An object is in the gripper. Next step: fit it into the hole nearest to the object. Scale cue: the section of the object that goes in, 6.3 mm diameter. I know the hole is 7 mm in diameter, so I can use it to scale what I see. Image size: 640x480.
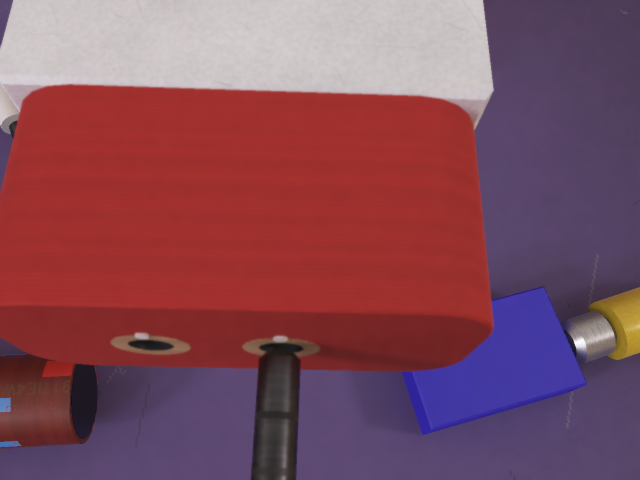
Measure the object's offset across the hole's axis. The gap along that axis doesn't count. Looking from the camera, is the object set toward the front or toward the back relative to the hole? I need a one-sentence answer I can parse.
It is set toward the front.
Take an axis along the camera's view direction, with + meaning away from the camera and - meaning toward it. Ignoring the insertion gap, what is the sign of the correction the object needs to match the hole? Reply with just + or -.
+
